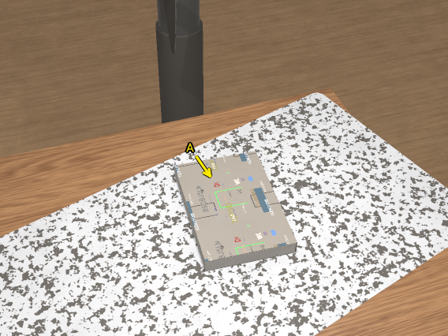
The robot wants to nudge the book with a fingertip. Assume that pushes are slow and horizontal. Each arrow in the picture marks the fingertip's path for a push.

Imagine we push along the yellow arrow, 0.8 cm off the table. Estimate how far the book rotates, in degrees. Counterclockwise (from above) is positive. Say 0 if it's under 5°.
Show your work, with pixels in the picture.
The push goes from (196, 156) to (210, 176).
In the picture, it goes mostly down.
The center of mass is at (232, 206).
The push's line passes through the center of mass.
Pushing down, through the center of mass, slides it with almost no turn.
Answer: 0
